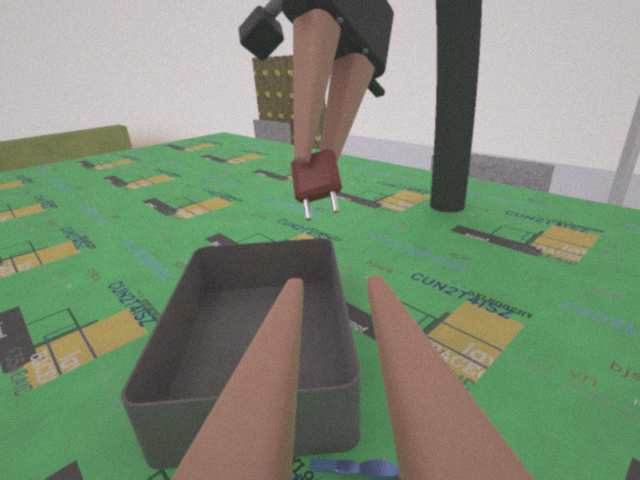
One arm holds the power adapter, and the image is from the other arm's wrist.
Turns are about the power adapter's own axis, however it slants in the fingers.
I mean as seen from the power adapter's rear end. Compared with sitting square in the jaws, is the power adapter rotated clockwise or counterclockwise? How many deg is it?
Counterclockwise, 22°
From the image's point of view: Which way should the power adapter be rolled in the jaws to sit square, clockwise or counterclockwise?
Counterclockwise
